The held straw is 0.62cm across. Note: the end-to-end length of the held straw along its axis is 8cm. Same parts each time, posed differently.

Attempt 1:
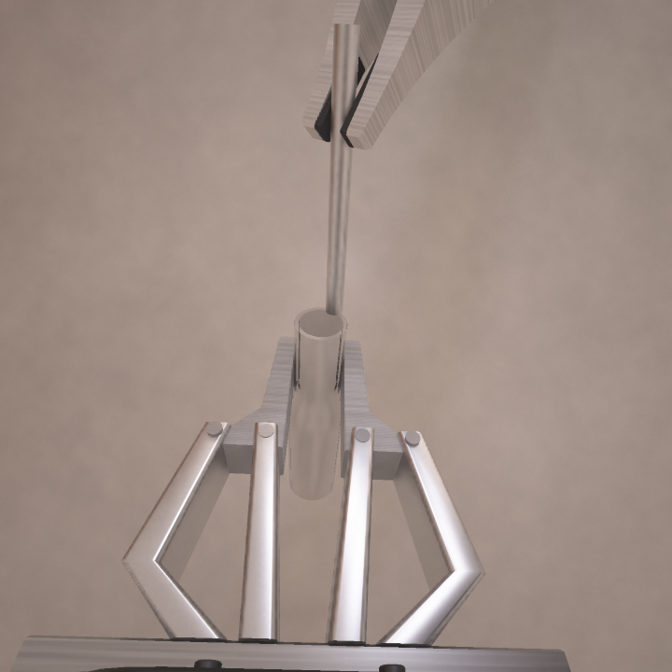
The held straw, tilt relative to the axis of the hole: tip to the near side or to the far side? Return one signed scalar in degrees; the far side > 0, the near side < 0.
-1
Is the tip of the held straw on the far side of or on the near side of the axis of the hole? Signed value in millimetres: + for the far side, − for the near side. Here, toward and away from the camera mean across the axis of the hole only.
6.3
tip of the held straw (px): (334, 310)

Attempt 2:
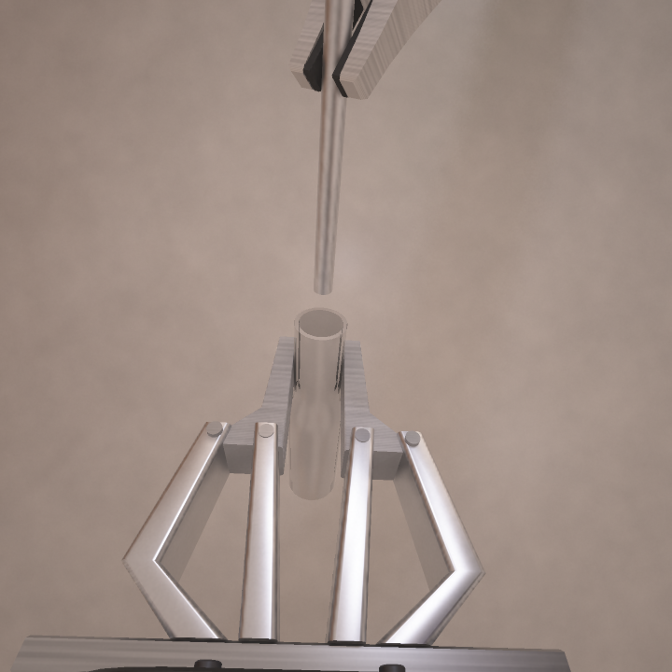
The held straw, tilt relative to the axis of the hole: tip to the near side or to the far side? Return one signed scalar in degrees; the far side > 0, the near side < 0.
0
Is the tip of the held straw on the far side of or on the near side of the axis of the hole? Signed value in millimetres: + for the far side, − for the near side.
0.0
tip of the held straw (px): (322, 289)

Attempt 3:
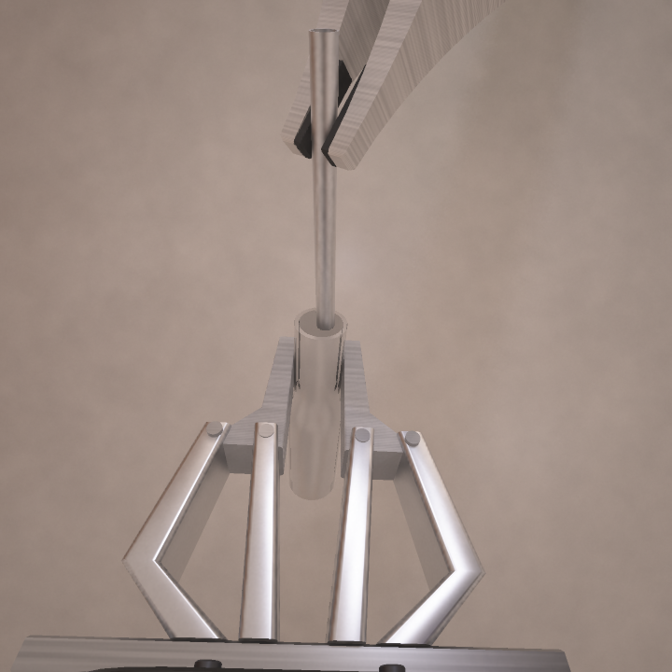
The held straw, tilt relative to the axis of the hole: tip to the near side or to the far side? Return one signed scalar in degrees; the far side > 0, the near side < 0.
4
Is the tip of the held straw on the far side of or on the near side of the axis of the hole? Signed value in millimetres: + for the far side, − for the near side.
-1.2
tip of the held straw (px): (325, 324)

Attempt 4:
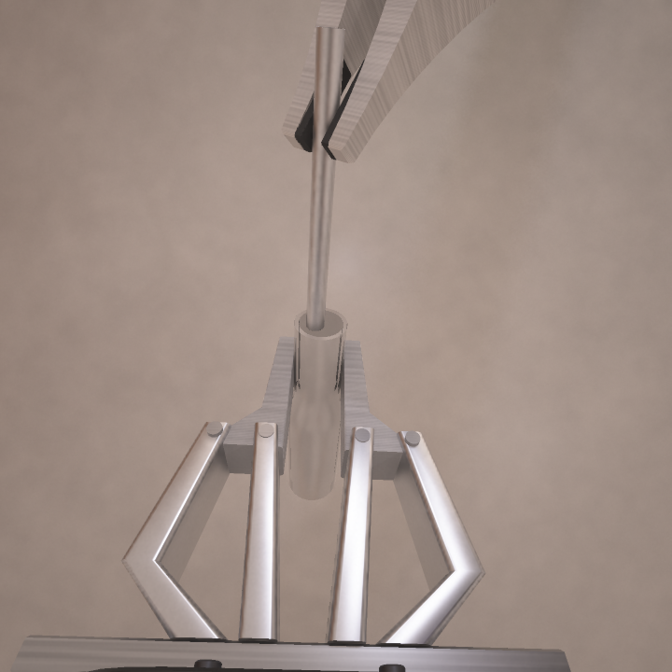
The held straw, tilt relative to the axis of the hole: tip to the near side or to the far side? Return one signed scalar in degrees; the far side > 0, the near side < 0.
0
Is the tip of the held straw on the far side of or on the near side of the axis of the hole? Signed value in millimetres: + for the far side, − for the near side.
-2.2
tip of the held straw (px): (315, 325)

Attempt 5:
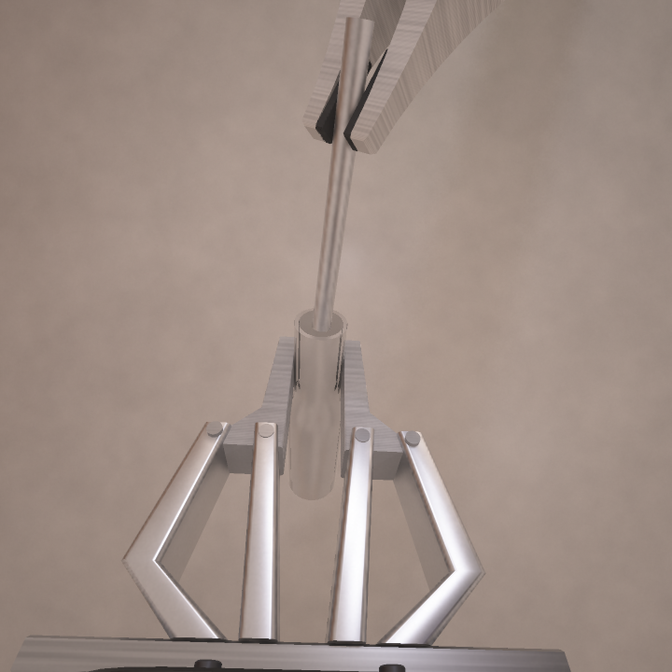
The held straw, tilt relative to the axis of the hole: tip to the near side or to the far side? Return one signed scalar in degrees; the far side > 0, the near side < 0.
-4
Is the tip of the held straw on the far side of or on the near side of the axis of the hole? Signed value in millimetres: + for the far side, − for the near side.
-5.3
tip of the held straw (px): (321, 326)

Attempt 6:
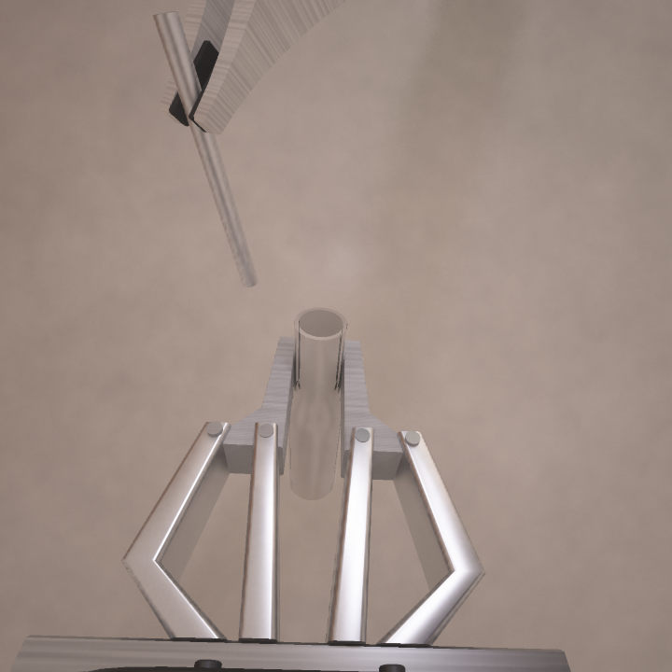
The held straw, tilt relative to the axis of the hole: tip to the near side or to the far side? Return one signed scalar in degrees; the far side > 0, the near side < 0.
2
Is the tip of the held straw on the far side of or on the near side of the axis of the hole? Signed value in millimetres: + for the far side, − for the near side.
23.5
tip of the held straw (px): (250, 282)

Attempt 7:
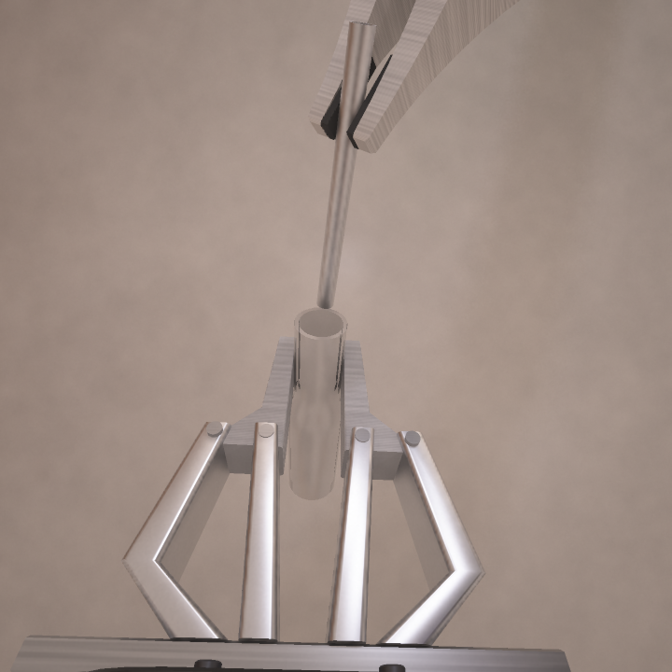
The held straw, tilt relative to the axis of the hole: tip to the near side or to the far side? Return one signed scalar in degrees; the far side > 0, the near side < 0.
3
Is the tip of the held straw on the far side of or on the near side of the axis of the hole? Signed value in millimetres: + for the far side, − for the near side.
9.3
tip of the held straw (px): (325, 303)

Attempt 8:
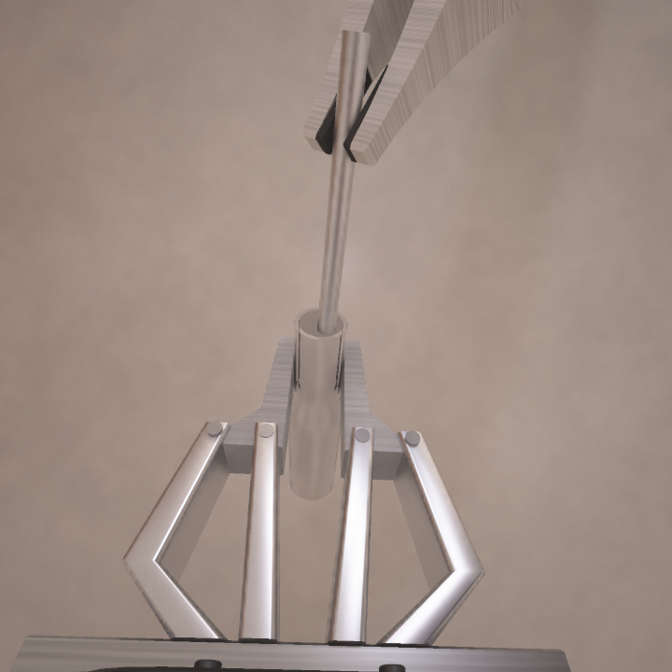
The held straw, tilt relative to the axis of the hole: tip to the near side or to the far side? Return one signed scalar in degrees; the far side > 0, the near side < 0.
-2
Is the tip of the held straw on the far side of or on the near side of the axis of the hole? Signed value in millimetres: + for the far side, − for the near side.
-3.9
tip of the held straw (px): (326, 329)
